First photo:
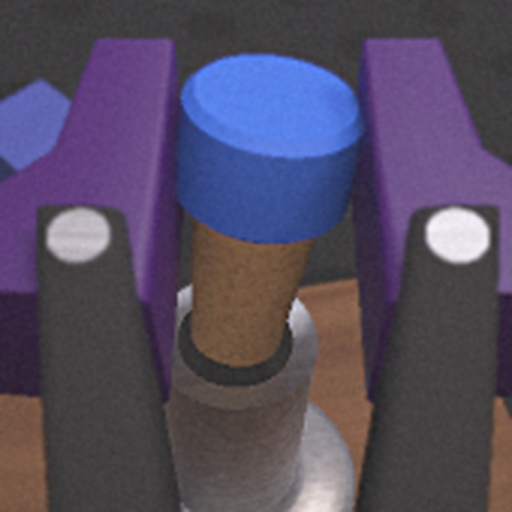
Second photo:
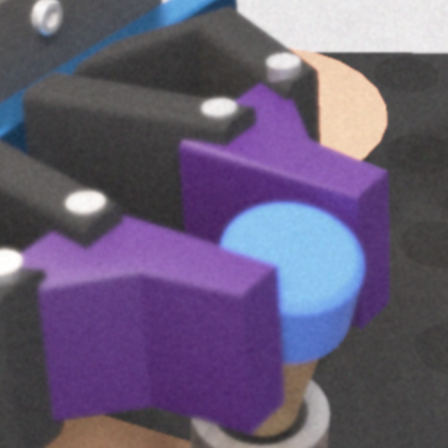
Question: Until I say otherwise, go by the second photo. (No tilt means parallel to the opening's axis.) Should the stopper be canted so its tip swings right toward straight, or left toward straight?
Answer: Right
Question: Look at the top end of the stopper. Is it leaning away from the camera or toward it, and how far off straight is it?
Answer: Toward the camera, 9.7 degrees
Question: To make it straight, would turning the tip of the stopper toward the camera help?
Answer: Yes
